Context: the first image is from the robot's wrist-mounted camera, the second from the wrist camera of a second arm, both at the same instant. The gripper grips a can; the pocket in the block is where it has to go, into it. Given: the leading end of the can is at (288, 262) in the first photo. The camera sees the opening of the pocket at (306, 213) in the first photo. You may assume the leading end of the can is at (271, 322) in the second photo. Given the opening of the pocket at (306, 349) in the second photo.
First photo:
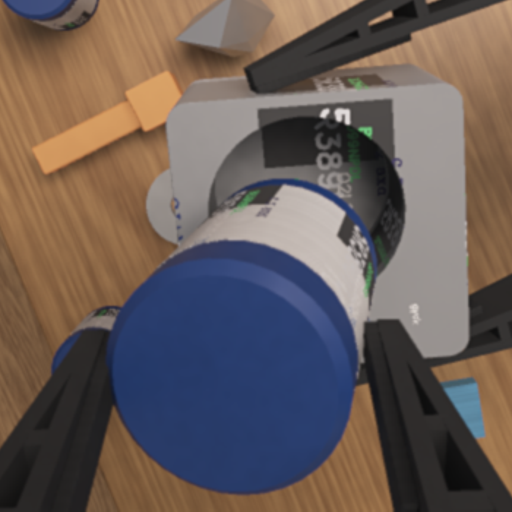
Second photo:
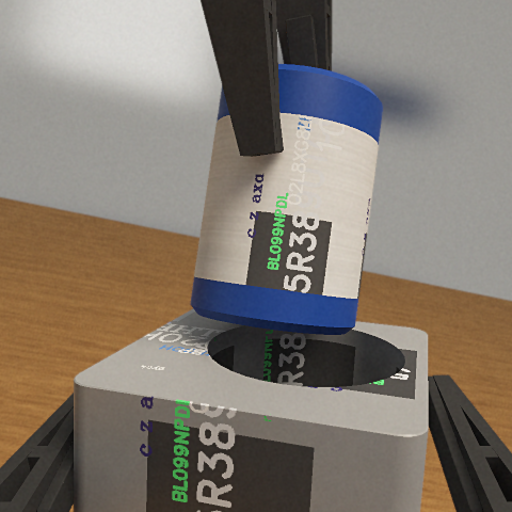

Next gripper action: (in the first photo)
Swing the can's tail end 12° right and 2° to the far side, pivoting on its leading end. Move the can 6 mm right and 10 mm to the near side. Then guide it straight in.
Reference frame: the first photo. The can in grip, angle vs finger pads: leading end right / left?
right
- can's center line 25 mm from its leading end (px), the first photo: (265, 304)
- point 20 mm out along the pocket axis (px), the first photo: (311, 242)
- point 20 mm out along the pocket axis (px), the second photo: (311, 265)
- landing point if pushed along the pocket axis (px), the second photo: (271, 338)
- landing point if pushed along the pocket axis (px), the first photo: (288, 256)
